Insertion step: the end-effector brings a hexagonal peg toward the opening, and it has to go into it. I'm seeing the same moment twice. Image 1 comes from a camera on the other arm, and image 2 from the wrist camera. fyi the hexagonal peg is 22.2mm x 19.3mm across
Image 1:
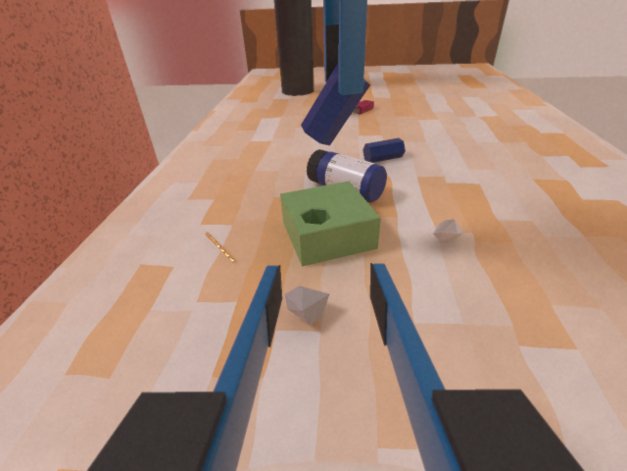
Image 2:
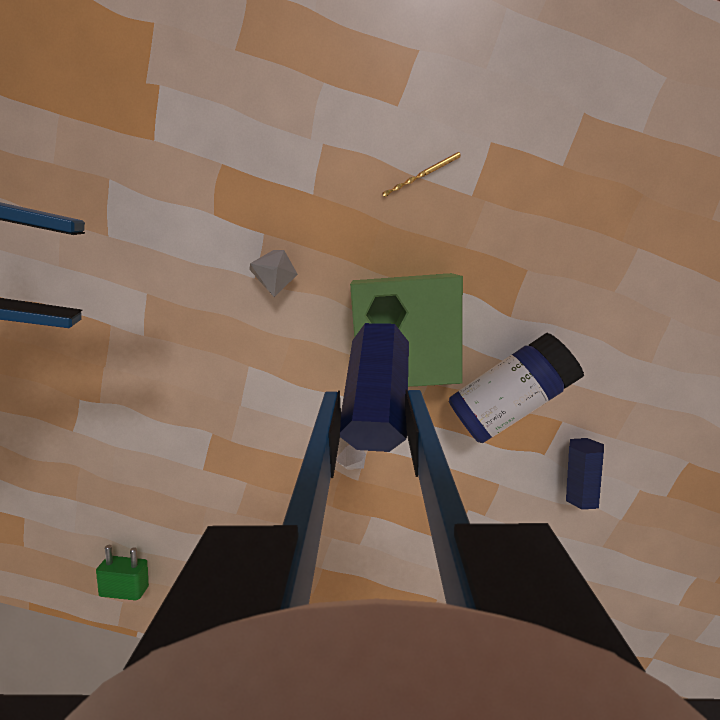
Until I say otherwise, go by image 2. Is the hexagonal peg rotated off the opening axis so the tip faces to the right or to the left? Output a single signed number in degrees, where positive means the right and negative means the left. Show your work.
Tip at [380, 341]
30 mm back along its center line: [374, 405]
If it were straight, that would be at [383, 362]
The difference has a component of 7.5 px to the left
At about 3.05 px/mm, that's 7.5 / 3.05 = 2.5 mm
Its tail end leans asin(2.5 / 30) = 5° that way, so its tip points to the right
Answer: +5
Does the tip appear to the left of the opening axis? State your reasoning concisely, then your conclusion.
Tip at [380, 341], opening at [386, 314]
Gap along the axis ≈ 62.8 mm
Pushed straight in, it lands at [377, 315]
Its miss has a component of 9.2 px to the left
Scale that way ≈ 1.81 px/mm
Offset = 9.2 / 1.81 = 5.1 mm
Answer: yes
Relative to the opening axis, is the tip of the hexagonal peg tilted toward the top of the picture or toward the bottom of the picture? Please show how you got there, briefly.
Tip at [380, 341]
30 mm back along its center line: [374, 405]
If it were straight, that would be at [383, 362]
The difference has a component of 48.4 px toward the bottom of the picture
At about 2.88 px/mm, that's 48.4 / 2.88 = 16.8 mm
Its tail end leans asin(16.8 / 30) = 34° that way, so its tip points toward the top of the picture
Answer: up
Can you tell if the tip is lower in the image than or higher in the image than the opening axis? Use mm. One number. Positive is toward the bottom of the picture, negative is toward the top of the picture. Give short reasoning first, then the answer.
Tip at [380, 341], opening at [386, 314]
Gap along the axis ≈ 62.8 mm
Pushed straight in, it lands at [377, 315]
Its miss has a component of 1.3 px toward the bottom of the picture
Scale that way ≈ 1.8 px/mm
Offset = 1.3 / 1.8 = 0.7 mm
Answer: +0.7
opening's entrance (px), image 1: [315, 215]
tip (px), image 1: [315, 135]
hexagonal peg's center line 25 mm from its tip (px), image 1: [338, 99]
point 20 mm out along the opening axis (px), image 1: [314, 191]
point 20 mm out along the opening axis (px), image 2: [388, 320]
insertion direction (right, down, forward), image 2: [0.02, -0.27, 0.96]
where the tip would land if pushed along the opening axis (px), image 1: [318, 219]
